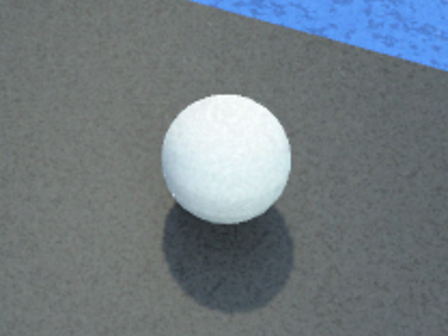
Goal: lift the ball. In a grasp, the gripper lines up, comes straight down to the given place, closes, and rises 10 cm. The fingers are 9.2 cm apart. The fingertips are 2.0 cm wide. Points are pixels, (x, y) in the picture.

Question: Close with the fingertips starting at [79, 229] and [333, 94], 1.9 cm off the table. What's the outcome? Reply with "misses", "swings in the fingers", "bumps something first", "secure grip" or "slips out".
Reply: secure grip
